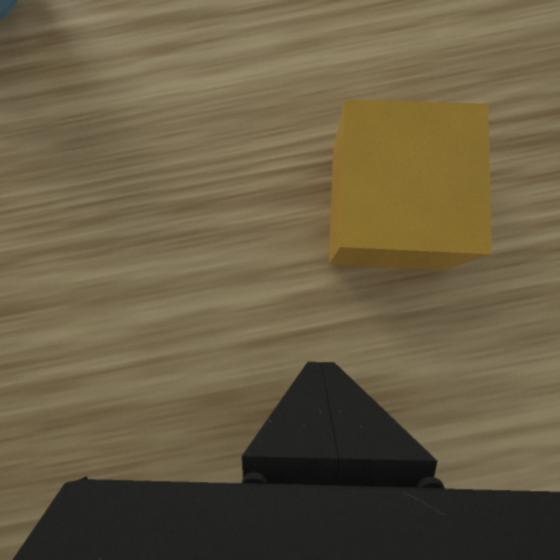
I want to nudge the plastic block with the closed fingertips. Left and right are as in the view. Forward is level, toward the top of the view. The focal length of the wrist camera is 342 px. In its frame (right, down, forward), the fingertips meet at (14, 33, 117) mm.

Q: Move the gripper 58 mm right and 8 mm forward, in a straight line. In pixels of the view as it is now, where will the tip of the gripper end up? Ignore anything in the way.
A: (491, 353)

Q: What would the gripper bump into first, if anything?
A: Nothing
